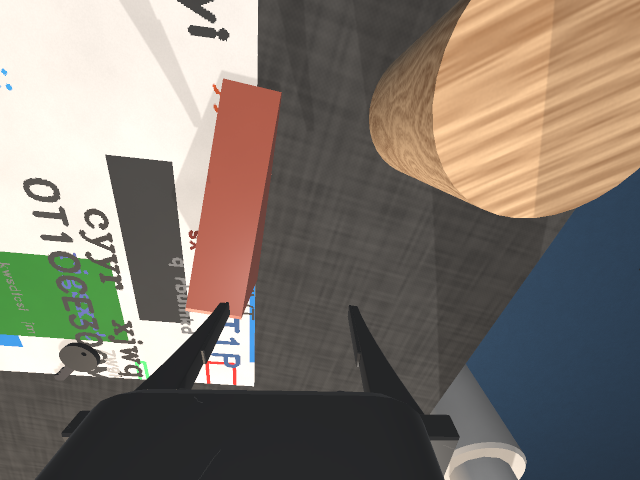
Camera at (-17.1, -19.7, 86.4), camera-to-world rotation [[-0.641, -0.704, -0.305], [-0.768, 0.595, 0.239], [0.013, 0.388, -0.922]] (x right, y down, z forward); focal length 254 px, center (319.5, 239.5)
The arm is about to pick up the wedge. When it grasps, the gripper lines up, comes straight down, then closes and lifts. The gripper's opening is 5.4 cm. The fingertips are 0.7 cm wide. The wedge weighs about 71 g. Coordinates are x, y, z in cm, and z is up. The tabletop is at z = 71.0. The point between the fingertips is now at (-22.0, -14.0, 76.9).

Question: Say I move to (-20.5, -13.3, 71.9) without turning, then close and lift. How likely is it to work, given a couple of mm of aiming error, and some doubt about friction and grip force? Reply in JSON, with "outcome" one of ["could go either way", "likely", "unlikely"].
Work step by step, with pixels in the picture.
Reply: Open fingertips: (229, 247) and (315, 250)
Their height above the table: 0.9 cm
Way in: a finger hits the wedge at (213, 272).
Answer: {"outcome": "unlikely"}
